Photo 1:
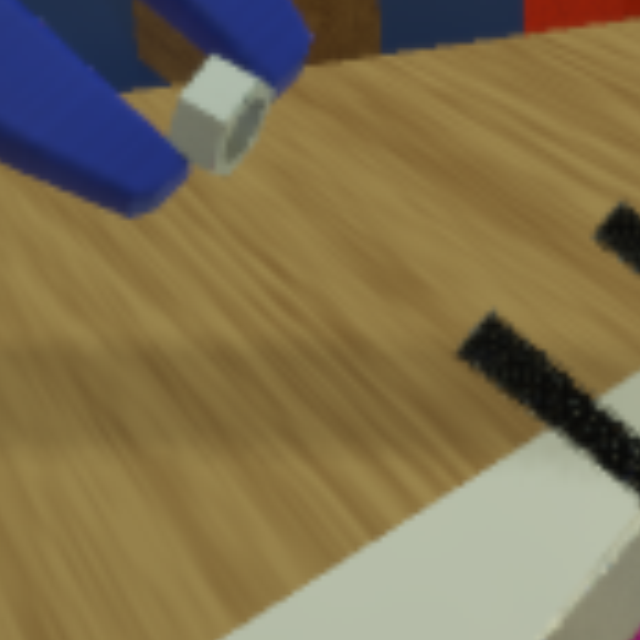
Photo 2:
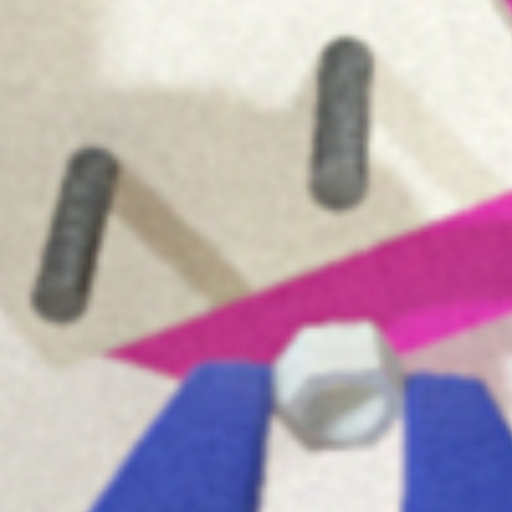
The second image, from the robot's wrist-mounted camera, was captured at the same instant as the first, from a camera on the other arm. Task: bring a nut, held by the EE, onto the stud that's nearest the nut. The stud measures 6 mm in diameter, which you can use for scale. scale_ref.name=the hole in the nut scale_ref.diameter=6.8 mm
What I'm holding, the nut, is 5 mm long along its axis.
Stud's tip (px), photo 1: (474, 332)
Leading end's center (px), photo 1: (244, 131)
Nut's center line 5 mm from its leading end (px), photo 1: (198, 105)
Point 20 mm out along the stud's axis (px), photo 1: (310, 199)
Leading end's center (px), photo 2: (336, 362)
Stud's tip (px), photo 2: (337, 190)
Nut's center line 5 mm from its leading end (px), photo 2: (343, 410)
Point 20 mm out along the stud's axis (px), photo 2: (328, 334)
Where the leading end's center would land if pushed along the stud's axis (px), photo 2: (348, 154)
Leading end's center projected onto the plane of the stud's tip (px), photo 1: (476, 320)
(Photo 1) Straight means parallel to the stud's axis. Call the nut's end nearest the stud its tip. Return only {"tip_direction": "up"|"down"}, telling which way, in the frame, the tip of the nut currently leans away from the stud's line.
{"tip_direction": "up"}
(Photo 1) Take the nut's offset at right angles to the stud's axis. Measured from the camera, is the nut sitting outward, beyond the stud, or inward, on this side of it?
Inward
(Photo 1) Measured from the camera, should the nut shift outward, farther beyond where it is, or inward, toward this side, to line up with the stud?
Outward
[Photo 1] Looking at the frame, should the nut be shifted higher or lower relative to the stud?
Lower
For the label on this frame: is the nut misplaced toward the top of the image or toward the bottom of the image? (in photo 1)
Top
